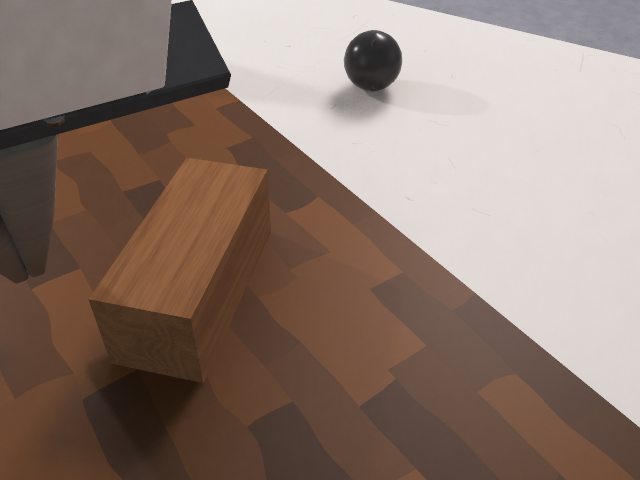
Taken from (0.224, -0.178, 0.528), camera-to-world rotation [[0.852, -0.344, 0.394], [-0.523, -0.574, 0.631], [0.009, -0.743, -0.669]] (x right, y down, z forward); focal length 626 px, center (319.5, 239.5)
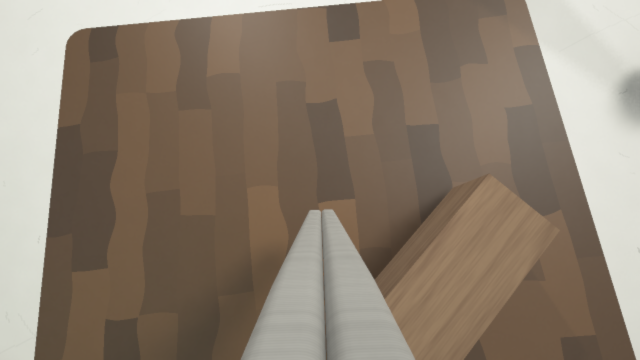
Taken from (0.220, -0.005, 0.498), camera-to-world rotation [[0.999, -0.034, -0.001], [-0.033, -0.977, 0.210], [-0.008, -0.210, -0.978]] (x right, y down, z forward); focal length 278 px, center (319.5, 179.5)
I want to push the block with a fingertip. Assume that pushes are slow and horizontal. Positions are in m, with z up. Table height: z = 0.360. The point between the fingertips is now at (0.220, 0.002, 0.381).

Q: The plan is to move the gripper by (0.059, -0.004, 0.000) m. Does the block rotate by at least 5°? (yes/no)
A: yes
